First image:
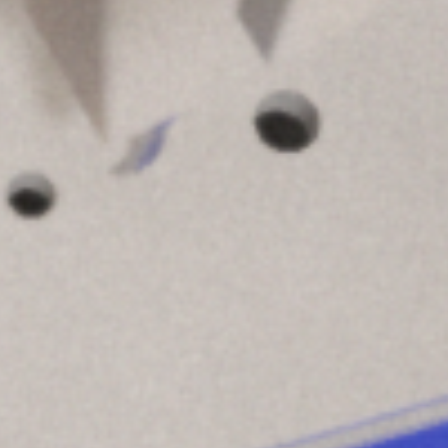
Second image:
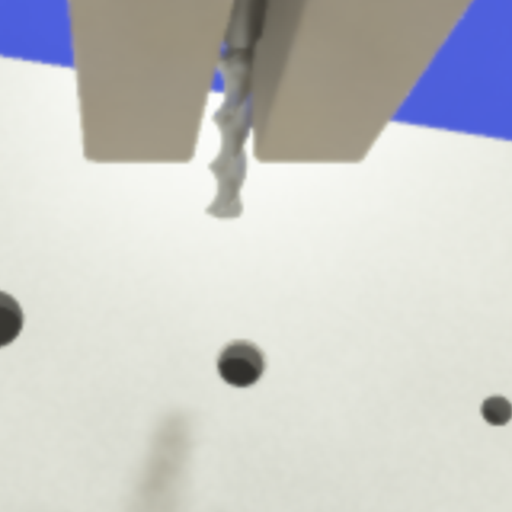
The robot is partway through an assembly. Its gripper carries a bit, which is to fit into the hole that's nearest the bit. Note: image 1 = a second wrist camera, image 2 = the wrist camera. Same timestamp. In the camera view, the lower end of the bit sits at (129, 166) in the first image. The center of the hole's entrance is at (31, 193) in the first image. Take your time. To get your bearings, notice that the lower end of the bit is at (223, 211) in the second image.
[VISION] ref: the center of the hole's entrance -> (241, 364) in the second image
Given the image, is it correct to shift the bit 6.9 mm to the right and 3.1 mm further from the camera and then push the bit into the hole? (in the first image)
Not yet. That move goes the wrong way. Tilt the bit's tail end 4° to the left, pivoting on its lower end. Shift the bit 6.9 mm to the left and 3.1 mm further from the camera. Then slide it straight in.
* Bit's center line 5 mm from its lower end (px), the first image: (142, 141)
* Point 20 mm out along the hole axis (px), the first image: (48, 96)
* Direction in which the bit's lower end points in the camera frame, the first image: [-0.08, 0.23, 0.97]
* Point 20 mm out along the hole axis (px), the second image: (267, 284)
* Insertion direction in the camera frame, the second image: [0.04, 0.26, 0.97]
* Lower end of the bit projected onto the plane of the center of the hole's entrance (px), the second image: (204, 291)
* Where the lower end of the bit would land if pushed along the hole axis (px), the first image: (103, 246)
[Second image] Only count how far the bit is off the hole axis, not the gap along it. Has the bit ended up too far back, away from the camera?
Yes
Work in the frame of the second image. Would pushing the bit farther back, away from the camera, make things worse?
Yes
